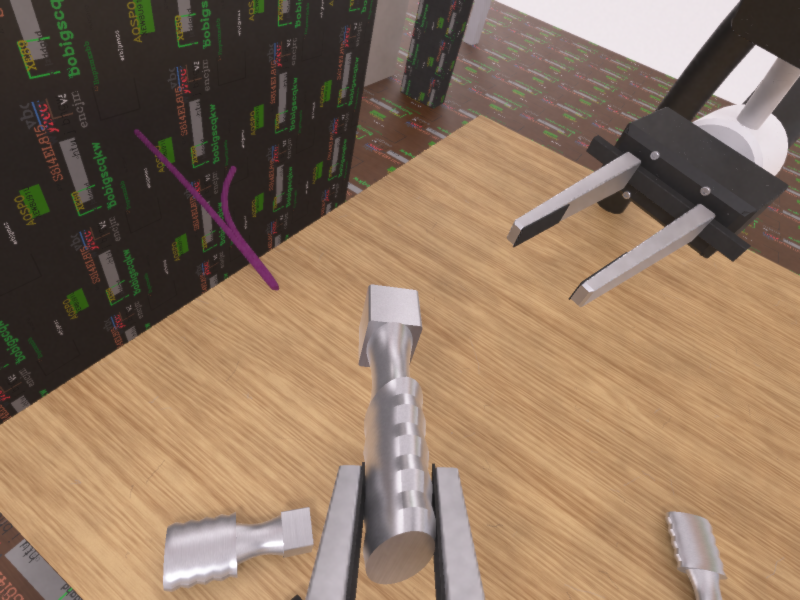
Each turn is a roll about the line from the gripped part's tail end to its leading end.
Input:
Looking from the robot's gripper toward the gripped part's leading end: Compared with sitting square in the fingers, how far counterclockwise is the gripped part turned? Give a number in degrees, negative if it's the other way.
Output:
-12
